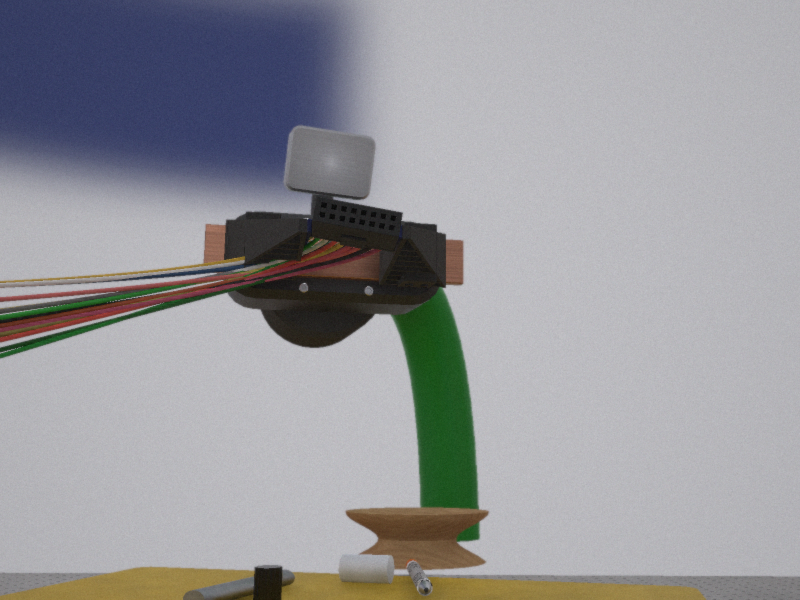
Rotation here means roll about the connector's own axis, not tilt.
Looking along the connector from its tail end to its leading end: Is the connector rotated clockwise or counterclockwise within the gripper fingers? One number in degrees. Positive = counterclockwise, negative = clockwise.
+8.8
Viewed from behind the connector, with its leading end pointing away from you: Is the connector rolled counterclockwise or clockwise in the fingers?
counterclockwise
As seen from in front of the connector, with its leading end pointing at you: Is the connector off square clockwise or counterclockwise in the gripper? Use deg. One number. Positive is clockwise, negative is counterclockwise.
+8.8
